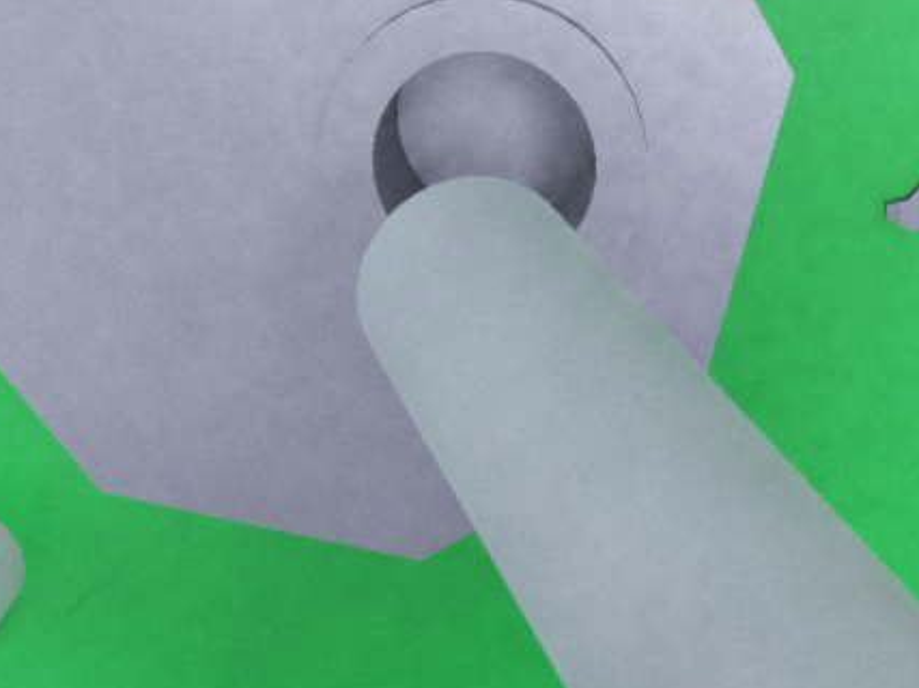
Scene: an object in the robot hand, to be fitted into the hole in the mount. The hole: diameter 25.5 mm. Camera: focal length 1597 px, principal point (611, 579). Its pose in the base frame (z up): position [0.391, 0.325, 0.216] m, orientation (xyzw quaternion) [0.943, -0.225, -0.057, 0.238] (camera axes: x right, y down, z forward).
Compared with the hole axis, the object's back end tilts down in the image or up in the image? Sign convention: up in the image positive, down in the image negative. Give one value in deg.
-6.0

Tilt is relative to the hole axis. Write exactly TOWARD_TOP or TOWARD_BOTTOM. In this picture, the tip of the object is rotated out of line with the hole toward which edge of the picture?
TOWARD_TOP

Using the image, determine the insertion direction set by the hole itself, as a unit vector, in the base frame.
[0.00, 0.00, -1.00]

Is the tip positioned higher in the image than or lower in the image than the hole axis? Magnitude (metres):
0.004 m lower

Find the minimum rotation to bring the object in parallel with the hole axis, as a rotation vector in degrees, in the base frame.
[-15, -16, 0]

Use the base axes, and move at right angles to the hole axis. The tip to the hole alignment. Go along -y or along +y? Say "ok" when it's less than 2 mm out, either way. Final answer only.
+y

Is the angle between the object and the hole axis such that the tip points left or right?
left
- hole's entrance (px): (484, 167)
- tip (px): (469, 287)
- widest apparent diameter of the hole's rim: 228 px
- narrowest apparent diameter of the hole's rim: 219 px
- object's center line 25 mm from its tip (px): (554, 402)
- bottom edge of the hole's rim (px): (488, 275)
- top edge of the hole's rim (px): (480, 51)
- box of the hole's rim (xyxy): [372, 51, 596, 275]
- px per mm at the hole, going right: 8.8
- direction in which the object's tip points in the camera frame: [-0.36, -0.53, 0.77]

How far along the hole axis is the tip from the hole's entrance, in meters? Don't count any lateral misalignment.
Hard to tell from nearly end-on: roughly 0.021 to 0.040 m. A look from the side would settle it.
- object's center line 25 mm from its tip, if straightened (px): (446, 381)
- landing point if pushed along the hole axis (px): (491, 199)
